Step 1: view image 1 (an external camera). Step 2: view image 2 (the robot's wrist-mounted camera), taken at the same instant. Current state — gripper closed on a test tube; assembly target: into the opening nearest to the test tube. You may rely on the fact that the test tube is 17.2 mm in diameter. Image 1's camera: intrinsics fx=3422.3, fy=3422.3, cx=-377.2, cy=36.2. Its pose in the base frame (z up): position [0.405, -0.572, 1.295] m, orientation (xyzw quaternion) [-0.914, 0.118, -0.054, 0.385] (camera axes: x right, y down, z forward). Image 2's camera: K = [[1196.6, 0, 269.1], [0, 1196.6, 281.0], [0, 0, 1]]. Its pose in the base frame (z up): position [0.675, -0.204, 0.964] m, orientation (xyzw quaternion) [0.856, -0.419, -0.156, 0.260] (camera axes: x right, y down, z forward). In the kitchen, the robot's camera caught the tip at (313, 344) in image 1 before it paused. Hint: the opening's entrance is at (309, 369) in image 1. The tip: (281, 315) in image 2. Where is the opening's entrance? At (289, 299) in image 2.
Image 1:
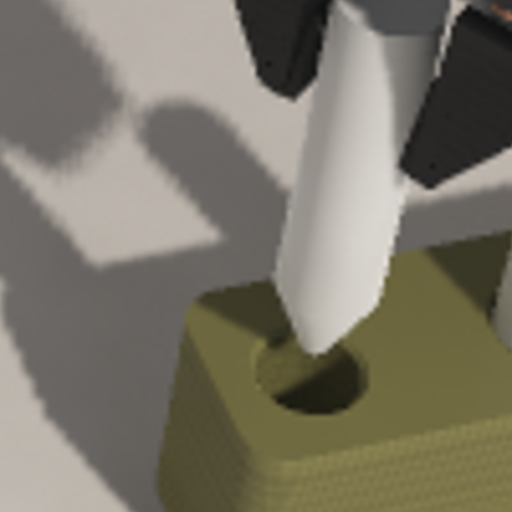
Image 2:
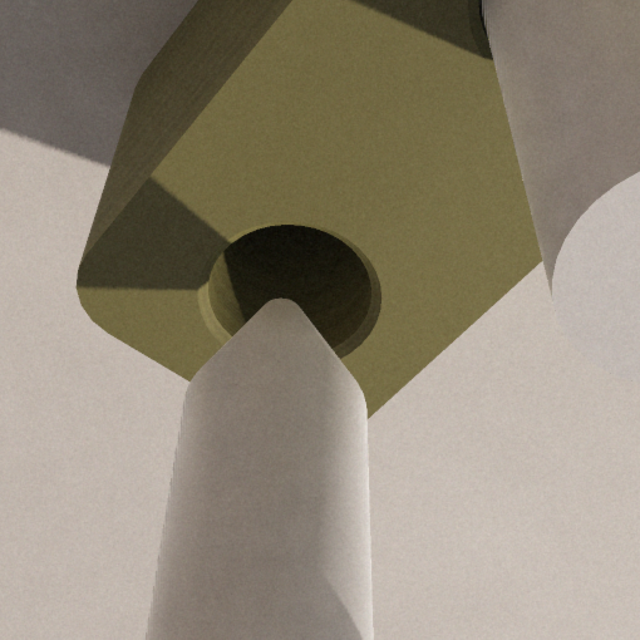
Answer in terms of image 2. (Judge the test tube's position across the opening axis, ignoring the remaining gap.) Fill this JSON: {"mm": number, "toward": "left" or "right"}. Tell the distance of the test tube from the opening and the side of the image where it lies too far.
{"mm": 0.7, "toward": "left"}
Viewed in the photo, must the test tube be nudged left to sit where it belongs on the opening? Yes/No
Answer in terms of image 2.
No
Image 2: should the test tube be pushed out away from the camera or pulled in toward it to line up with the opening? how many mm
pushed out away from the camera, 1.3 mm
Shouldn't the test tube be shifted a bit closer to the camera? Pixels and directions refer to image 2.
No
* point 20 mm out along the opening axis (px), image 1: (327, 289)
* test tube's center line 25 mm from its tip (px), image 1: (336, 242)
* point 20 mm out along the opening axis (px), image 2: (281, 424)
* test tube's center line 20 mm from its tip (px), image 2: (272, 447)
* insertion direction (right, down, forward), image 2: [0.05, -0.58, 0.82]
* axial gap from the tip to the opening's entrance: 4.6 mm
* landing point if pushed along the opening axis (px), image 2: (283, 289)
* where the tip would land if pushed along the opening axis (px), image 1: (309, 362)
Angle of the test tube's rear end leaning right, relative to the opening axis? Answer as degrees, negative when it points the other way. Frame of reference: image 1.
0
